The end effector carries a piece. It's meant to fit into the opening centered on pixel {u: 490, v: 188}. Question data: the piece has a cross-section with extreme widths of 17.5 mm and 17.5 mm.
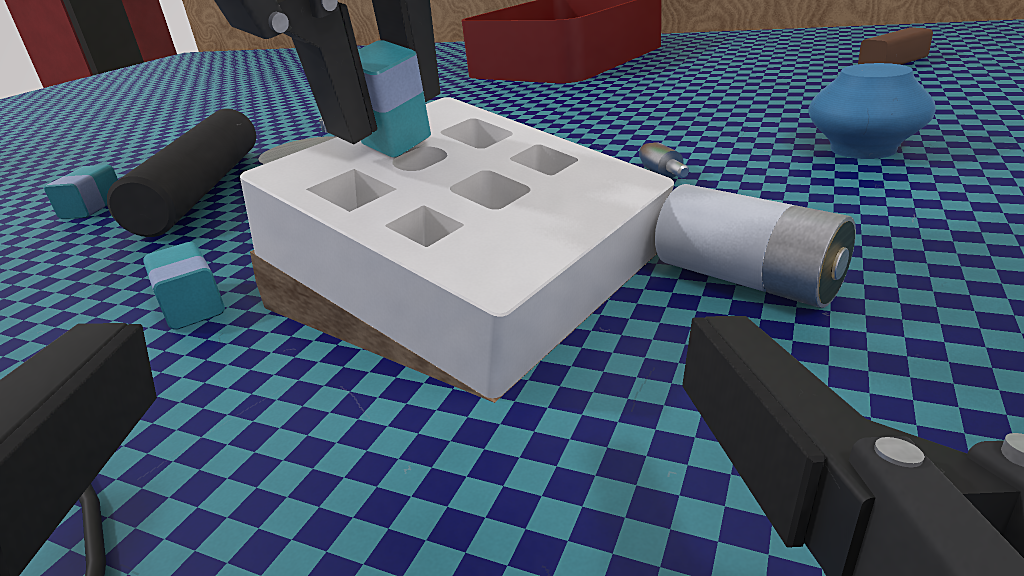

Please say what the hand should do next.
Tilt the piece's rear end 9.3° right and 6.6° to the far side, pivoting on its tip. Turn it 3.5° counterclockwise, as seen from its rear end. Shift the piece 29 mm right and 28 mm to the near side. Then slide it straight in.
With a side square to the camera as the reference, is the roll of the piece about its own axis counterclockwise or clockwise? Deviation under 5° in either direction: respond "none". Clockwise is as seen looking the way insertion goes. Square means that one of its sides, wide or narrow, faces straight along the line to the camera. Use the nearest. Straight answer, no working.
Counterclockwise
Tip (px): (396, 139)
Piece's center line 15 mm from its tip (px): (386, 96)
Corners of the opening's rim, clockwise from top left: (445, 189), (485, 168), (534, 188), (496, 212)
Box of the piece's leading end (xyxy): [361, 121, 431, 158]
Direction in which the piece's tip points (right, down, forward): [0.07, 0.72, 0.69]
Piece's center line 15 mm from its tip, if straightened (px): (395, 94)
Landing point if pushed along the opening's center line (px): (396, 144)
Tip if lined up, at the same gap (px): (490, 183)
